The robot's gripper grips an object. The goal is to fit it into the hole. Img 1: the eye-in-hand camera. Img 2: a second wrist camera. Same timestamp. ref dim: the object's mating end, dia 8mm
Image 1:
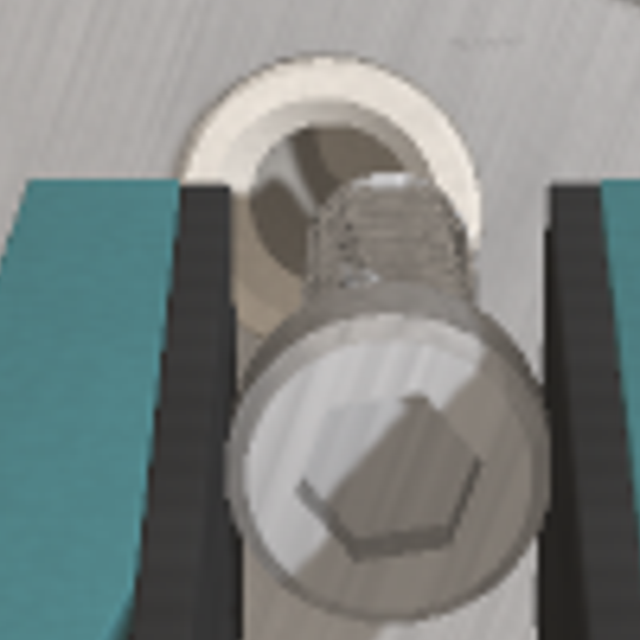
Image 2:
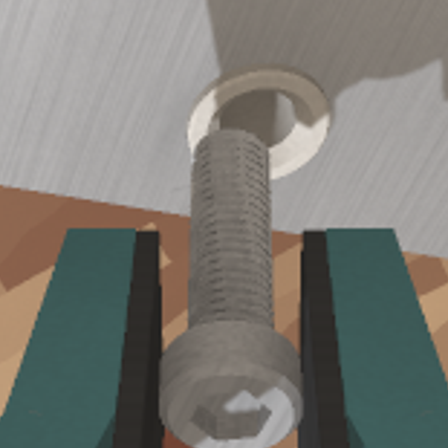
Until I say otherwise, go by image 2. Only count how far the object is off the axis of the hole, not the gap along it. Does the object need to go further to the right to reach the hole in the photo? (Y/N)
Y
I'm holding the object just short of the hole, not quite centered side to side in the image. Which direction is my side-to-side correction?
Rightward.
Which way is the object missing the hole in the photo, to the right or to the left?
It's missing it to the left.
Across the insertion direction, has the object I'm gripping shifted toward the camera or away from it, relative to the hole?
It has shifted toward the camera.
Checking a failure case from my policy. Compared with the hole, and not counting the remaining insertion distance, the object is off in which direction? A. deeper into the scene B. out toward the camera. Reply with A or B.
B
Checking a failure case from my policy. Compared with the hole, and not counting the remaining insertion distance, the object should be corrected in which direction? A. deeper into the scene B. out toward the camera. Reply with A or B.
A
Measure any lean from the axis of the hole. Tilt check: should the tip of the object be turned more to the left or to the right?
left
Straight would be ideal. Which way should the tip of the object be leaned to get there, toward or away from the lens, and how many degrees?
Toward the lens, 3°
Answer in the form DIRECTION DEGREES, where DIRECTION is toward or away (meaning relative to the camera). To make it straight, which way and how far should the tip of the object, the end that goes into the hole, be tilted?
toward 3
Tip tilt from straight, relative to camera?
3° away from the camera.
